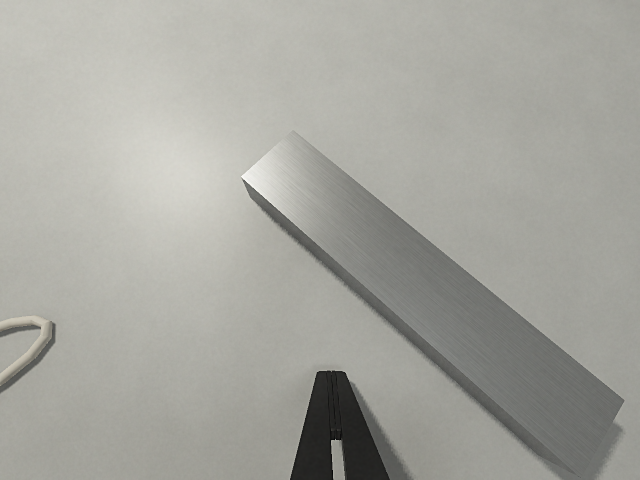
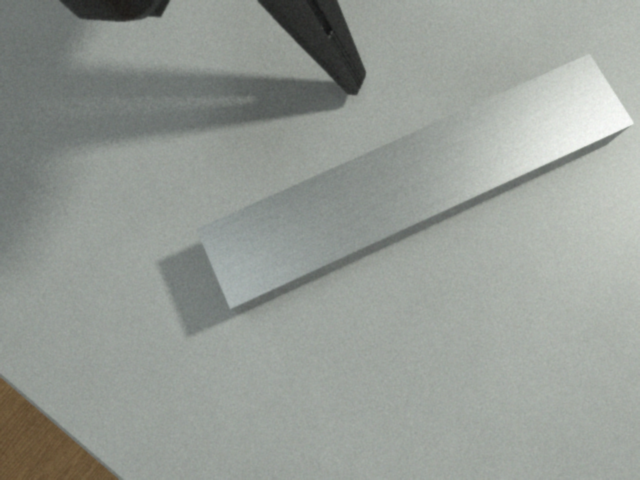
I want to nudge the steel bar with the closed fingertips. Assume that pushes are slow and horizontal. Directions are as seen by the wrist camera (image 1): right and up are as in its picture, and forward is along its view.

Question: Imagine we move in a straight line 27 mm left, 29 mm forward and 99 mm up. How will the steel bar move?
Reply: It slides, and turns clockwise by about 10° (seen from above).

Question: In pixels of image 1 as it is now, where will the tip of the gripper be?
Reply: (283, 188)

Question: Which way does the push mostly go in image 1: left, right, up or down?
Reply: up

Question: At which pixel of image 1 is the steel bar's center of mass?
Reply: (408, 283)

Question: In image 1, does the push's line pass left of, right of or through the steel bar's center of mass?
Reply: Left of it

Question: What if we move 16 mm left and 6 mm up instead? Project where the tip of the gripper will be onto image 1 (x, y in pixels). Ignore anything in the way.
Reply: (298, 363)

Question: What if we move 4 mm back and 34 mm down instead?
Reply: (331, 445)

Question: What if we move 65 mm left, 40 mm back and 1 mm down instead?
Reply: (163, 420)

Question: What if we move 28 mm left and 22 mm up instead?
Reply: (275, 331)
